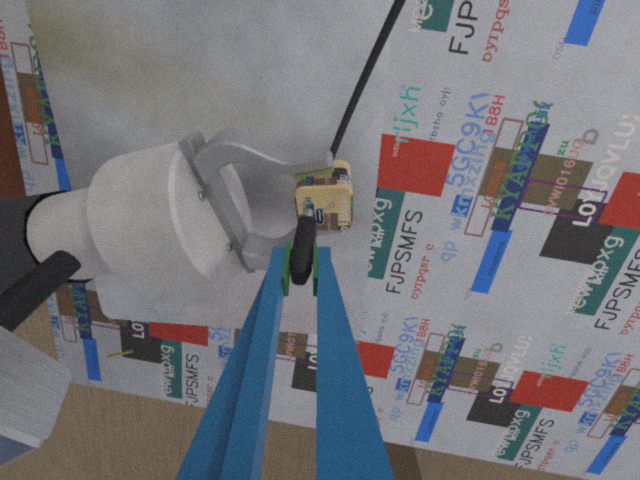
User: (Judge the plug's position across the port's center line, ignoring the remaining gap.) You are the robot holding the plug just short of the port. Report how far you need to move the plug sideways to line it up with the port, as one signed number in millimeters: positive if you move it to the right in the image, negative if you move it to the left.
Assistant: +4.8 mm

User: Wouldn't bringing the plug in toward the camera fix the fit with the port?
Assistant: No

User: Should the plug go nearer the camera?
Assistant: No

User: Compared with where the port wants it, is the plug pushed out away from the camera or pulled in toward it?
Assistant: Pulled in

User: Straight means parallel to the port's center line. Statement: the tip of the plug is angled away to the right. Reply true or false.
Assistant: true

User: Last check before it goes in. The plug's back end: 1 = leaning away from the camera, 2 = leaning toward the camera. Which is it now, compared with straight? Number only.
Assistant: 1

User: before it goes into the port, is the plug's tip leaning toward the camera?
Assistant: yes

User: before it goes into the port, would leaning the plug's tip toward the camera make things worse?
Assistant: yes
